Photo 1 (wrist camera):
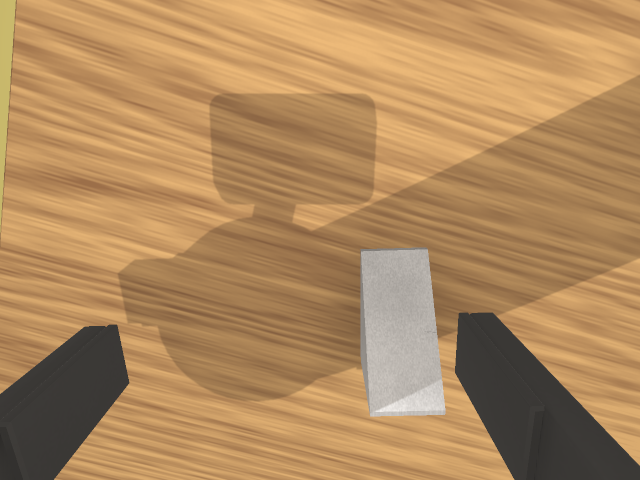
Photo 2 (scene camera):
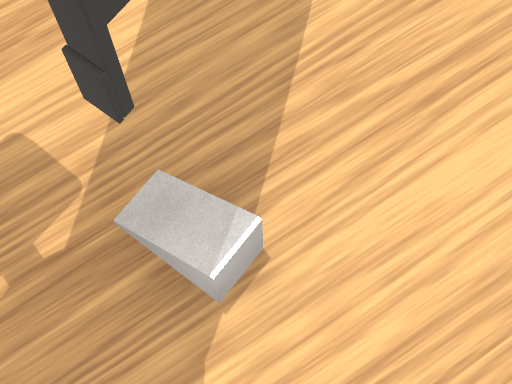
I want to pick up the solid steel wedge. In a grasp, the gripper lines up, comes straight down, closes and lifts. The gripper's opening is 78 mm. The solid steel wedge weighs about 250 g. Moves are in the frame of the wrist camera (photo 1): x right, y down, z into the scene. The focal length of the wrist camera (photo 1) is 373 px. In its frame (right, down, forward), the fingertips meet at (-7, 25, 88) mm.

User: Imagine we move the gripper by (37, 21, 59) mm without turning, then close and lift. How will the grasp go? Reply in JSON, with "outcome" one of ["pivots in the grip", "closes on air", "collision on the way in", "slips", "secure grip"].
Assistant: {"outcome": "secure grip"}

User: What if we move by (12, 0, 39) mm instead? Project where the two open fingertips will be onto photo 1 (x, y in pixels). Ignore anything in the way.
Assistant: (220, 318) and (449, 310)

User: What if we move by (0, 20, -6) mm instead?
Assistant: (111, 450) and (465, 440)

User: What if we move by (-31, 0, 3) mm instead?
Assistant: (2, 350) and (321, 339)

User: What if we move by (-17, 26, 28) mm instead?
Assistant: (119, 408) and (368, 401)

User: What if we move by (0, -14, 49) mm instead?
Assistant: (194, 273) and (406, 265)

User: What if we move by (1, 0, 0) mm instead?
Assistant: (128, 353) and (460, 342)

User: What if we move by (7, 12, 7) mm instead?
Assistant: (167, 391) and (475, 381)
